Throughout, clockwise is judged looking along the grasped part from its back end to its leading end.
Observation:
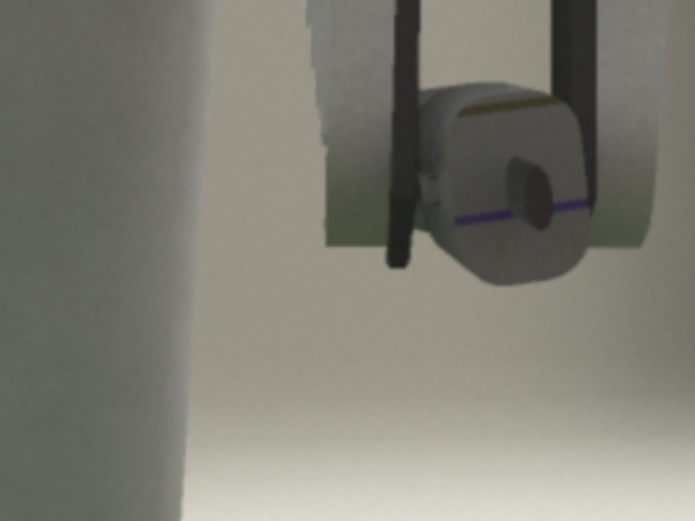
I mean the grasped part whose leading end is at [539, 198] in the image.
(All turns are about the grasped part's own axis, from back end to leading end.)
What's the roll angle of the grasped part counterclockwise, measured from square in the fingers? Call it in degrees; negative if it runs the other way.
-8
